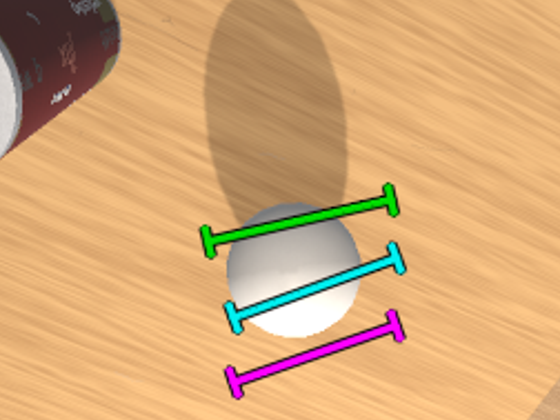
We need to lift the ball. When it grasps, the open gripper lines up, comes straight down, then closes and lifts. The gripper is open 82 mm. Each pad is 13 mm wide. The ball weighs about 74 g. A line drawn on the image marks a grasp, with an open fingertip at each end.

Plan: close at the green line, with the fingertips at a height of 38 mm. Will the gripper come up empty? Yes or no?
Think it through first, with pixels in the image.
Open fingertips: (208, 241) and (391, 199)
Way in: clear.
The fingers overlap it by 17 mm from their tips.
They only catch its edge, so the first finger pushes it aside.
Answer: Yes
